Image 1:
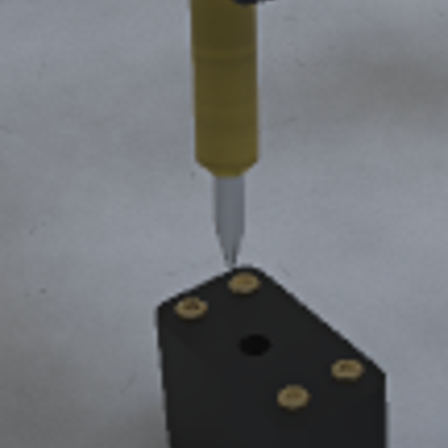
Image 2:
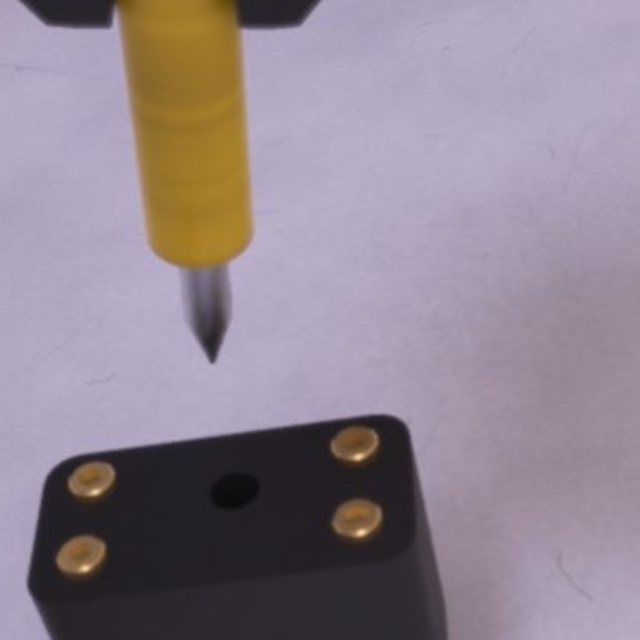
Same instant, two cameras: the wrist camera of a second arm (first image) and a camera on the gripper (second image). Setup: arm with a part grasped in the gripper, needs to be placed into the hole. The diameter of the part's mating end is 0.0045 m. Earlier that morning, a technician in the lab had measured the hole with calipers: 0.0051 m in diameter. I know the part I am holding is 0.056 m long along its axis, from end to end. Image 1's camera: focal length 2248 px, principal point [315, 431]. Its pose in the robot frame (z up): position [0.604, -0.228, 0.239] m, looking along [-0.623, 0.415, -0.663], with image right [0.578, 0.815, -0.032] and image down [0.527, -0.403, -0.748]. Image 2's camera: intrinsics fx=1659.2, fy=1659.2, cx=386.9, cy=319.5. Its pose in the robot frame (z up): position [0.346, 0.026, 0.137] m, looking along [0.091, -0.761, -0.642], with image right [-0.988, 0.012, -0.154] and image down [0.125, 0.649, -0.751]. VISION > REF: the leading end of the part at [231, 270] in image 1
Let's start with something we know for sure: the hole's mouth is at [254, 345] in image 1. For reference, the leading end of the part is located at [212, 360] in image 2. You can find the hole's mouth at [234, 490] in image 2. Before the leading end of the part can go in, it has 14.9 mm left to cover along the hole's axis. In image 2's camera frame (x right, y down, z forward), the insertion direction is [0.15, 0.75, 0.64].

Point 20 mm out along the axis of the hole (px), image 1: [247, 239]
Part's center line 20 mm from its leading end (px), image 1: [227, 142]
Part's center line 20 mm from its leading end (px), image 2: [198, 210]
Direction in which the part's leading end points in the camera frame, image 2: [-0.02, 0.66, 0.75]
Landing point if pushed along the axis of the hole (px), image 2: [245, 470]
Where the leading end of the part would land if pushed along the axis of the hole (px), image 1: [236, 348]
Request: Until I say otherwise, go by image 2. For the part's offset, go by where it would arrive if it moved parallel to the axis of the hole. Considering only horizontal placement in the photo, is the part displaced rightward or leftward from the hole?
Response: It's displaced rightward.
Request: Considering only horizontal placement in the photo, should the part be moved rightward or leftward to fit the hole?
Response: It should be moved leftward.
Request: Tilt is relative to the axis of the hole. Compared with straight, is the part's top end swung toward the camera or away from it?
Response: The top end is swung toward the camera.
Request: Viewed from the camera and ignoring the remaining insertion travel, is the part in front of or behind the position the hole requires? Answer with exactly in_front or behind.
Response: behind
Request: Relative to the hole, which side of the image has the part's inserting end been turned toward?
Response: Left
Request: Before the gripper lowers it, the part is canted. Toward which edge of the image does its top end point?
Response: Right
